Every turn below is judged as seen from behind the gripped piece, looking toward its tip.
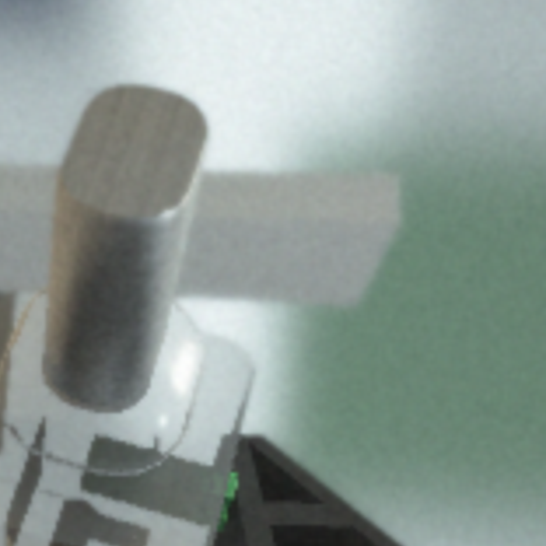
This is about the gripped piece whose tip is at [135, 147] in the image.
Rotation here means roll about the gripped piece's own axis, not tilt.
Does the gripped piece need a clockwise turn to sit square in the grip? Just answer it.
yes
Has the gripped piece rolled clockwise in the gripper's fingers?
no
